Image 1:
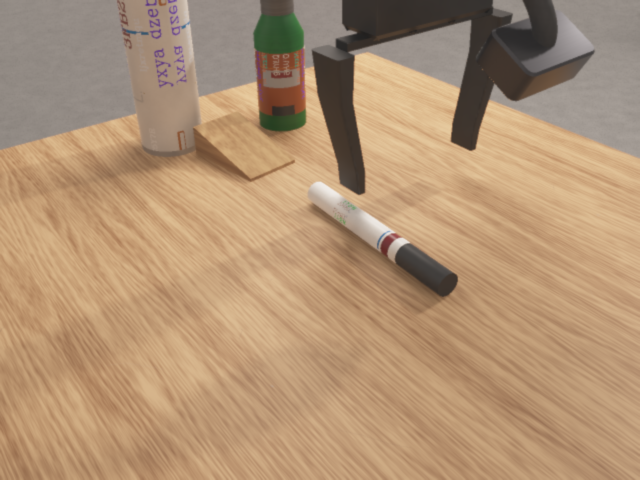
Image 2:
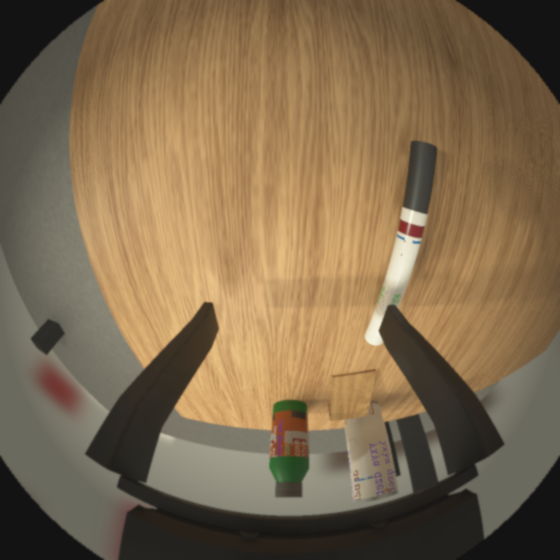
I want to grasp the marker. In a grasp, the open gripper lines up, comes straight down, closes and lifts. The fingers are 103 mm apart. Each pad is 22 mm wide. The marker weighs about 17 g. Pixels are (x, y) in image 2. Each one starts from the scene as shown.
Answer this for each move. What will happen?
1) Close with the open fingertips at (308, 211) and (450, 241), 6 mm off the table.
It's held firmly, and lifts cleanly.
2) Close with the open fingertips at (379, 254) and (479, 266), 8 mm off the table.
It's held firmly, and lifts cleanly.
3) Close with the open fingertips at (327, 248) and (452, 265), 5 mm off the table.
It's held firmly, and lifts cleanly.
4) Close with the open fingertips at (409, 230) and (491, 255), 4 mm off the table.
A finger hits the marker on the way in.
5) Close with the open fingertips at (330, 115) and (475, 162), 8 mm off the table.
It's held firmly, and lifts cleanly.
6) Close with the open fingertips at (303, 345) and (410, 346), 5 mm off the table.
The fingers miss it, and close on air.
